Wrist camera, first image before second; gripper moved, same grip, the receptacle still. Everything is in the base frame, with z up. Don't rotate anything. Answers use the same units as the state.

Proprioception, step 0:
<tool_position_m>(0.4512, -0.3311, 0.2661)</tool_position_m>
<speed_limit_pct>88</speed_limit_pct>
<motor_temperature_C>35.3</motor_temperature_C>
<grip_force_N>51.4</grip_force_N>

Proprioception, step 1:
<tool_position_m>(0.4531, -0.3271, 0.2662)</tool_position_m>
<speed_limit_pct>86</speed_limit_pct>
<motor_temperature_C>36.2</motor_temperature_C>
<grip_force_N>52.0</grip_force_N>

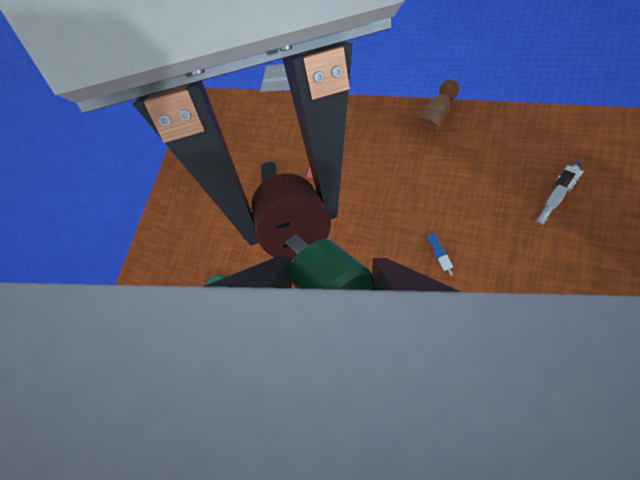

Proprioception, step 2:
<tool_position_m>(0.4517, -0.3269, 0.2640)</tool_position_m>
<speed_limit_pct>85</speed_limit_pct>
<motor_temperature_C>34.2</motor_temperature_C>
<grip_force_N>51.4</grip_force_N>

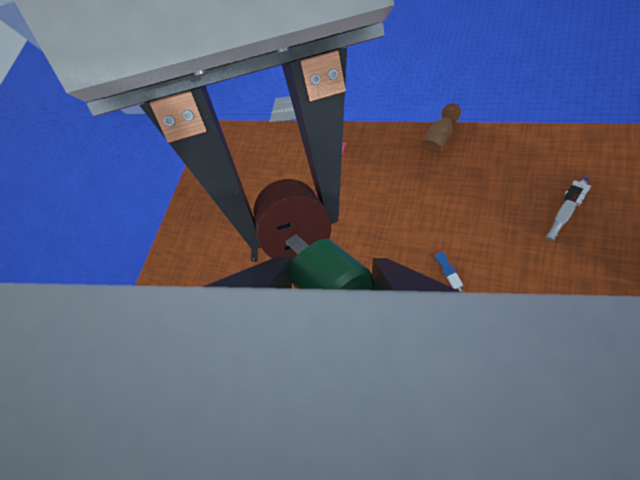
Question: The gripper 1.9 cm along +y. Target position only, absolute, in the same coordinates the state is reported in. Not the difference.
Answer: (0.4517, -0.3079, 0.2640)
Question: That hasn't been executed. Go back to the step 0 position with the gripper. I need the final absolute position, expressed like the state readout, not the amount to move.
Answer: (0.4512, -0.3311, 0.2661)
